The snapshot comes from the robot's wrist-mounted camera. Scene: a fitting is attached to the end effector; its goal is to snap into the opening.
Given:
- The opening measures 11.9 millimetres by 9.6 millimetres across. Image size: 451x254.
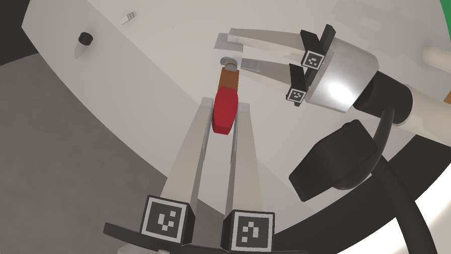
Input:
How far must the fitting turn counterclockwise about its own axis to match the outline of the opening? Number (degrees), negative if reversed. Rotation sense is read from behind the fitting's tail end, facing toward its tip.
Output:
5

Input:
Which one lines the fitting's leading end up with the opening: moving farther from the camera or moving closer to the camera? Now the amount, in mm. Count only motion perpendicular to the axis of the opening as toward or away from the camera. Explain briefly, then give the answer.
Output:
Tip at (231, 63), opening at (226, 62)
Gap along the axis ≈ 2.5 mm
Pushed straight in, it lands at (231, 61)
Its miss has a component of 1.3 px closer to the camera
Scale that way ≈ 0.93 px/mm
Offset = 1.3 / 0.93 = 1.4 mm
So: farther, 1.4 mm

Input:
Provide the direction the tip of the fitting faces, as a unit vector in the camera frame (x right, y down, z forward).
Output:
[0.11, -0.81, 0.58]

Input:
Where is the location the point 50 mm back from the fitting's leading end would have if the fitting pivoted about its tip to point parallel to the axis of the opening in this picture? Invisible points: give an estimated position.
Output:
(225, 105)
